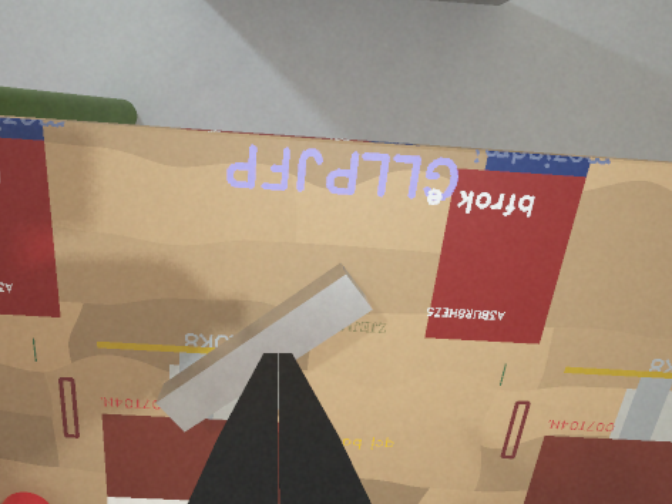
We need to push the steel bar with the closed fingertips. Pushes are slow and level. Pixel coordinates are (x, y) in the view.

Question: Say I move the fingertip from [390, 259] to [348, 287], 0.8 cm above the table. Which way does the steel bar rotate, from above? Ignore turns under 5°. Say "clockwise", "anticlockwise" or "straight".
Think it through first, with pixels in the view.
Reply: In the view, it goes mostly left.
The center of mass is at [260, 349].
The push's line passes through the center of mass.
Pushing left, through the center of mass, slides it with almost no turn.
Answer: straight
